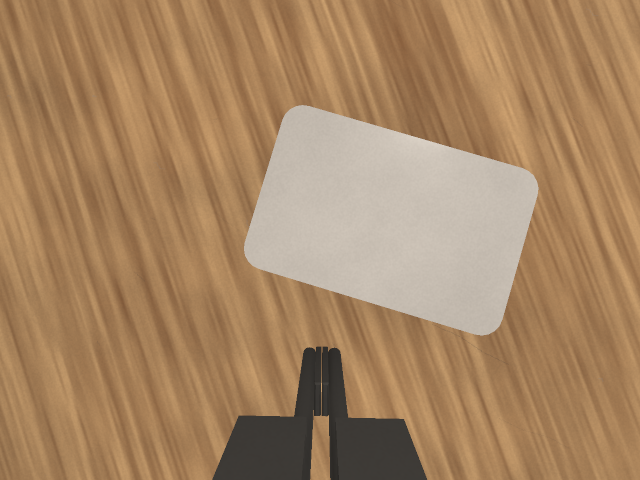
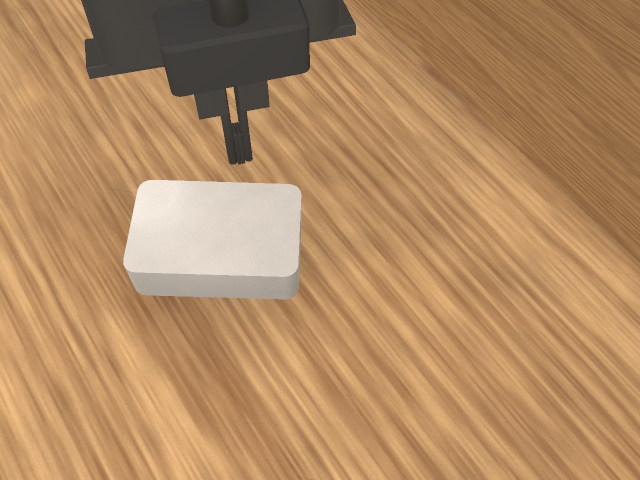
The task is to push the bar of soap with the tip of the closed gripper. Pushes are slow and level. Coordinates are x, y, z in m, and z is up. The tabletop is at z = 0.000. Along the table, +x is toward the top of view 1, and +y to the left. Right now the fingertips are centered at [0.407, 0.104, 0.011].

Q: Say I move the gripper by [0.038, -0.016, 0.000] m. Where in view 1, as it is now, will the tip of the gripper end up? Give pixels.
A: [368, 251]

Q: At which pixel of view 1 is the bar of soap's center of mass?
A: [382, 222]

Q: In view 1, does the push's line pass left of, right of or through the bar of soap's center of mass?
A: Through it

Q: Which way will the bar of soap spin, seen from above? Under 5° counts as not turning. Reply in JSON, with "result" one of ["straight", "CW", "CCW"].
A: {"result": "straight"}

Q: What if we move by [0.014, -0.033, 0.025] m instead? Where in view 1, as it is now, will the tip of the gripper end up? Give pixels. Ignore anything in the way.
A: [448, 343]

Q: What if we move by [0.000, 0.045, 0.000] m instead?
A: [194, 358]
